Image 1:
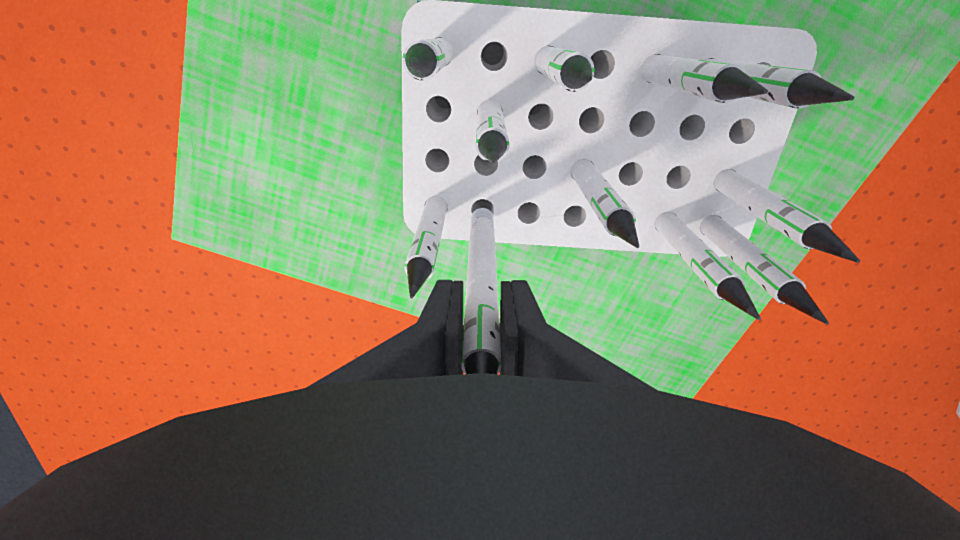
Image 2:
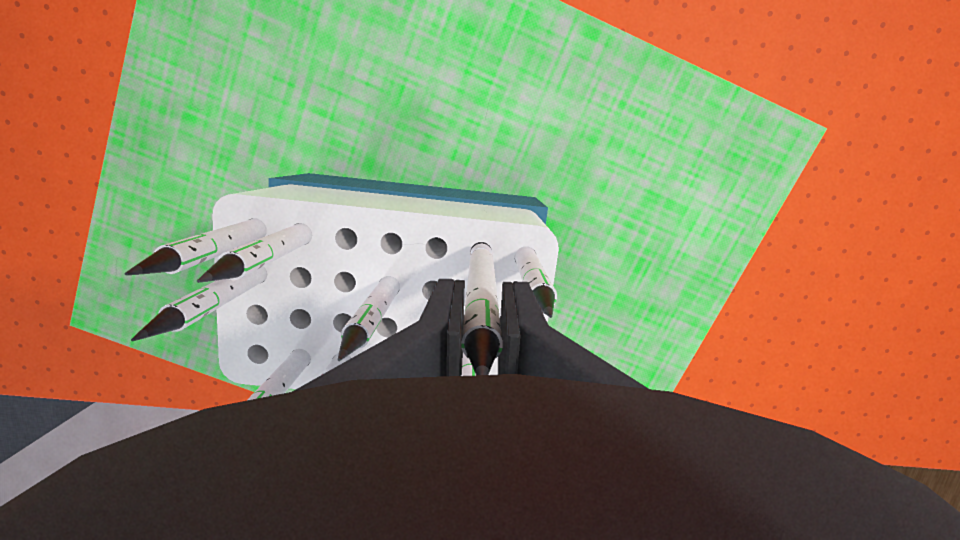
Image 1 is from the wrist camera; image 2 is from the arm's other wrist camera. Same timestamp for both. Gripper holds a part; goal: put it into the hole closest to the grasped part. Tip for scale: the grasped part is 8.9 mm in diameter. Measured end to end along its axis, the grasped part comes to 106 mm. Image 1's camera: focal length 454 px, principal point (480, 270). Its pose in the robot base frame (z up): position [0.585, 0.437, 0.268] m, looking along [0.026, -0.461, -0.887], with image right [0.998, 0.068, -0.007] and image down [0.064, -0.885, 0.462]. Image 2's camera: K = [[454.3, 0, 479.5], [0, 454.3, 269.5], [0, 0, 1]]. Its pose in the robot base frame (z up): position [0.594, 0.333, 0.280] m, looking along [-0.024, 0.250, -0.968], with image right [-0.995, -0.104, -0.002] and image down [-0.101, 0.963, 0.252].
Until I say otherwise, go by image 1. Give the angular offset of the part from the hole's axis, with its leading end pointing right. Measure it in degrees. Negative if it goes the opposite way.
0
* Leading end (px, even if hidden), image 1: (482, 217)
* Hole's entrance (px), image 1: (482, 210)
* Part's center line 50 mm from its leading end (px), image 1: (481, 278)
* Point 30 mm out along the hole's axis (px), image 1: (482, 239)
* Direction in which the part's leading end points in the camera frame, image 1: [0.01, -0.46, 0.89]
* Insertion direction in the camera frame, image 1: [0.01, -0.46, 0.89]
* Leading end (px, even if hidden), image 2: (481, 253)
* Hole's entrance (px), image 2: (481, 252)
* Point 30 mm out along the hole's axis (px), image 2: (481, 270)
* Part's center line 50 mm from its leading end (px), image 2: (481, 290)
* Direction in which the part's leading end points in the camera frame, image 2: [0.00, -0.25, 0.97]
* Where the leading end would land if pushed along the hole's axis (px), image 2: (481, 250)
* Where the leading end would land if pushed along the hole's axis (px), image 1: (482, 212)
